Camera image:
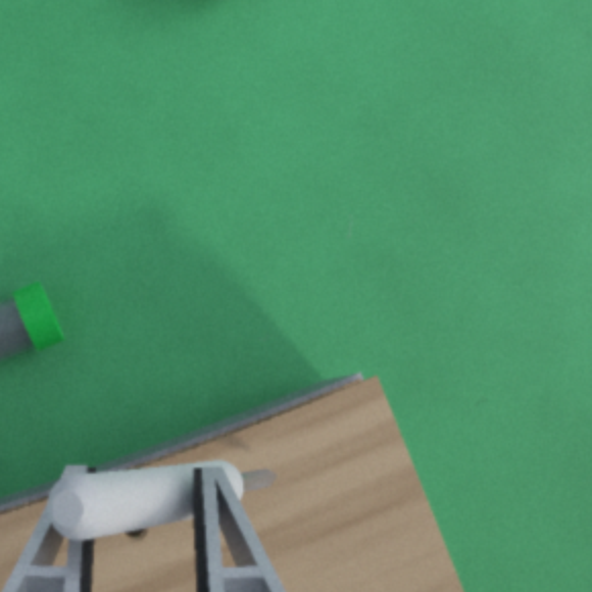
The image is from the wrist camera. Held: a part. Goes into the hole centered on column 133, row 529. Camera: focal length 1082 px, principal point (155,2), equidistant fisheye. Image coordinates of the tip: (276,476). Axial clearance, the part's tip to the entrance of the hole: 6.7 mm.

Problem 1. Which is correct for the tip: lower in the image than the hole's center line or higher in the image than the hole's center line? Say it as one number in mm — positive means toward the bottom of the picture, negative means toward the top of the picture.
-11
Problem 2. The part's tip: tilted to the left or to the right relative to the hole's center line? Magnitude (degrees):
right, 30°
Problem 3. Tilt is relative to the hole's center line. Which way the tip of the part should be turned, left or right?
It should be turned to the left.
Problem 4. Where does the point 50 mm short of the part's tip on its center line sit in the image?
(147,497)
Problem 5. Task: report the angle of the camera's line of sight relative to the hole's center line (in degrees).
6°
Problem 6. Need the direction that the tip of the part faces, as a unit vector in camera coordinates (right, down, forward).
[0.48, 0.32, 0.82]
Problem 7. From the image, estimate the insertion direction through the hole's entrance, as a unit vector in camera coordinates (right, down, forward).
[-0.01, 0.37, 0.93]
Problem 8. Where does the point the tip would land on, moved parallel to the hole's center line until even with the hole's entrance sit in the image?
(272,474)
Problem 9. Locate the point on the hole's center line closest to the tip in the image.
(133,532)
